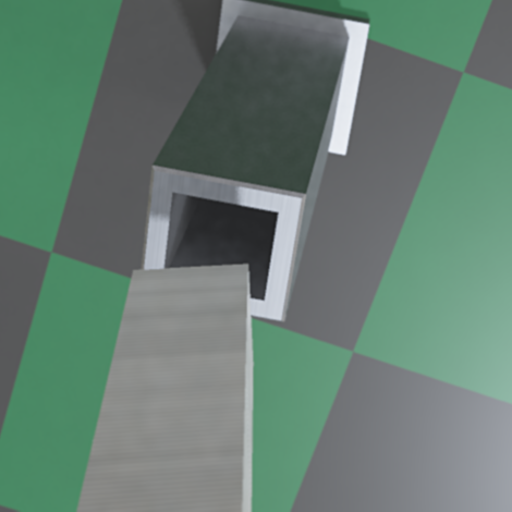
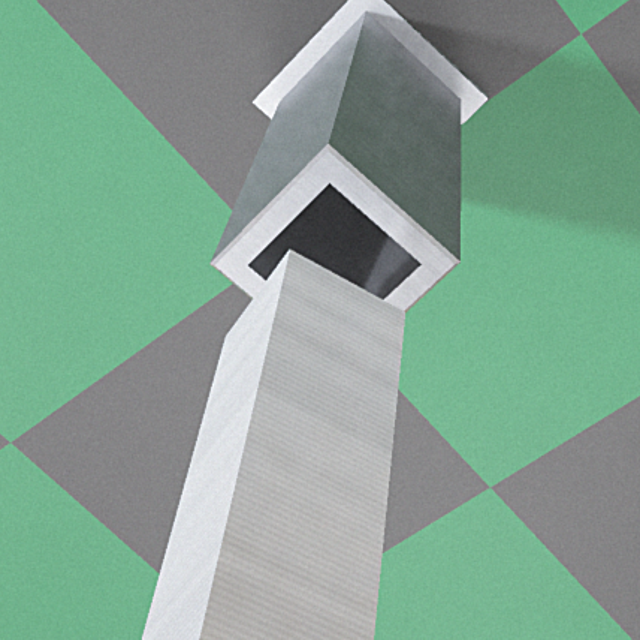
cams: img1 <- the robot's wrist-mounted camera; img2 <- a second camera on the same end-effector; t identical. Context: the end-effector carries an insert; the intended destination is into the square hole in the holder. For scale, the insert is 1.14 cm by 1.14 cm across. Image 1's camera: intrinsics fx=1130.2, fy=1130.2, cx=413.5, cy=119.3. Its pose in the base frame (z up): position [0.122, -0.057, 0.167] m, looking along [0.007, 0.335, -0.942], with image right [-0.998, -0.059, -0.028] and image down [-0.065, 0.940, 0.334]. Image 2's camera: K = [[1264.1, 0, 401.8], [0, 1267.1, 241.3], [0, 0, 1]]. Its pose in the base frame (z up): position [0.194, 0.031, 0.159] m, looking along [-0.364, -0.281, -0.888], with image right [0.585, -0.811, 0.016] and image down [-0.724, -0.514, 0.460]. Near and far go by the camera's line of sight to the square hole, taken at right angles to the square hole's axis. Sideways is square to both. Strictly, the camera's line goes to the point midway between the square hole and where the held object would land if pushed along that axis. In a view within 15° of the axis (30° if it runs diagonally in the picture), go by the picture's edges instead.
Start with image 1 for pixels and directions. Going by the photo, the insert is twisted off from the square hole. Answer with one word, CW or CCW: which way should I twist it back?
CW

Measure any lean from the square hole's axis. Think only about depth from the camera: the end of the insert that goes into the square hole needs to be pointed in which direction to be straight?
Toward the camera

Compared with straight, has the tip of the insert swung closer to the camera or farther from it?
farther

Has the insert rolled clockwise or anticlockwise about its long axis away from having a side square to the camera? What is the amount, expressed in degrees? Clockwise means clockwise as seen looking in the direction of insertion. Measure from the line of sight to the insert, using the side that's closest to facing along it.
9 degrees anticlockwise

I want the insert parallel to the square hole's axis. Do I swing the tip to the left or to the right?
right

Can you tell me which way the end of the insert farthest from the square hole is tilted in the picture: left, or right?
Right

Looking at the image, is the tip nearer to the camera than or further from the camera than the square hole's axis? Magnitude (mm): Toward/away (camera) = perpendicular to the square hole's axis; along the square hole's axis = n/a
1 mm further
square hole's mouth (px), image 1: [219, 247]
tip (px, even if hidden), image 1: [194, 314]
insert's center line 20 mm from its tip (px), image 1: [182, 427]
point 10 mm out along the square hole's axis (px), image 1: [200, 296]
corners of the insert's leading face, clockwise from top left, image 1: [140, 272], [242, 267], [247, 354], [147, 361]
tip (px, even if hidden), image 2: [315, 320]
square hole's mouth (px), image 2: [334, 264]
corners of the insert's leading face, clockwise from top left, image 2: [293, 253], [396, 309], [335, 382], [235, 331]
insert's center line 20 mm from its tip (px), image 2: [283, 489]
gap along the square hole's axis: 12 mm
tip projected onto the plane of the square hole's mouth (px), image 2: [328, 260]
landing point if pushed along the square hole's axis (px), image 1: [218, 252]

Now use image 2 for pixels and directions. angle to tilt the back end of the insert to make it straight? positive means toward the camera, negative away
+11°

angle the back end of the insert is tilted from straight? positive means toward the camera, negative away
-11°
